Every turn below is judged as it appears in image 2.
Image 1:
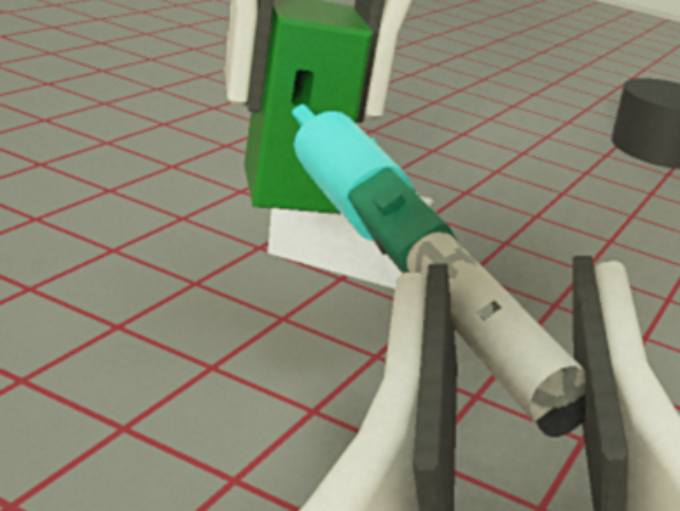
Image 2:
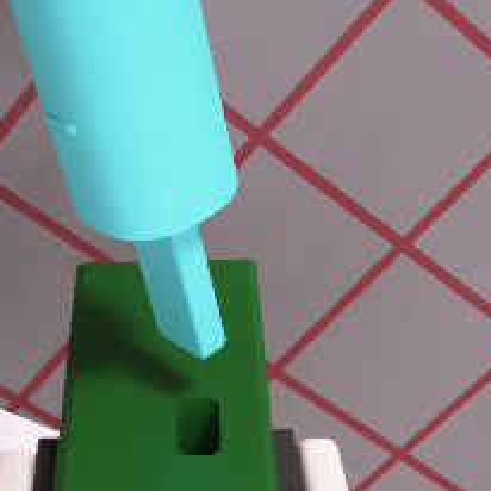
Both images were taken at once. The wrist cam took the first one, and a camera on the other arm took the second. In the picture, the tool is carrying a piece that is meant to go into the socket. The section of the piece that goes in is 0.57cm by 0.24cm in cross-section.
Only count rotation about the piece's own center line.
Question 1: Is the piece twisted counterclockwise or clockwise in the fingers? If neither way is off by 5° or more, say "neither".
Counterclockwise
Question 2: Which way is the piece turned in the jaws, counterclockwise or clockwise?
Counterclockwise
